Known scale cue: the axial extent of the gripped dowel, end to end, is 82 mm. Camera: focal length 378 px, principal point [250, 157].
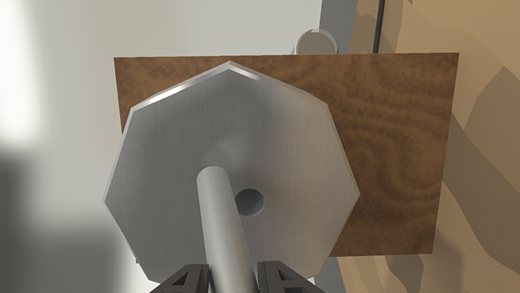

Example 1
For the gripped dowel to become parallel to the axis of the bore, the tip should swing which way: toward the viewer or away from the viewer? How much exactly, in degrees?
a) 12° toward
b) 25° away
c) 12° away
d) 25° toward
c
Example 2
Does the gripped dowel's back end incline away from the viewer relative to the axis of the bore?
Yes
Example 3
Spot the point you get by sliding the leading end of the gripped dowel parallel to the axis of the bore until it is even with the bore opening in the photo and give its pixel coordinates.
[214, 169]
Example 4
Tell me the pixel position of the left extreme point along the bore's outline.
[234, 202]
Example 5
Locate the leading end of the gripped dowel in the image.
[212, 179]
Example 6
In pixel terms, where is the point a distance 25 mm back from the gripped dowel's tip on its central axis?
[219, 215]
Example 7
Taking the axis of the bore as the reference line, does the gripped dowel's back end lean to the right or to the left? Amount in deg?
9° right
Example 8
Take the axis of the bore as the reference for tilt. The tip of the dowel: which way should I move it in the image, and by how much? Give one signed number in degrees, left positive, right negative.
-9°
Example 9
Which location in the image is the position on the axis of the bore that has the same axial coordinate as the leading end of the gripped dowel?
[250, 215]
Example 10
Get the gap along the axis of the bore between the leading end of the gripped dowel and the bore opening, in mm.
14
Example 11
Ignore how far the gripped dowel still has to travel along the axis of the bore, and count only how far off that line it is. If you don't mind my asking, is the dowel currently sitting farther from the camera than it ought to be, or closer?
closer
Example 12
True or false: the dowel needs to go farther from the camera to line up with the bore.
True
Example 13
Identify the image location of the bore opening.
[249, 202]
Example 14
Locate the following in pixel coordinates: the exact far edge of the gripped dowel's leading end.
[212, 193]
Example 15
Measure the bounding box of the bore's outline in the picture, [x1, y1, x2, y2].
[234, 188, 264, 216]
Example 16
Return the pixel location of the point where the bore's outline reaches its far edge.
[248, 216]
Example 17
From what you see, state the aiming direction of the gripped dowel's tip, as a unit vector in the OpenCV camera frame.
[-0.19, -0.47, 0.86]
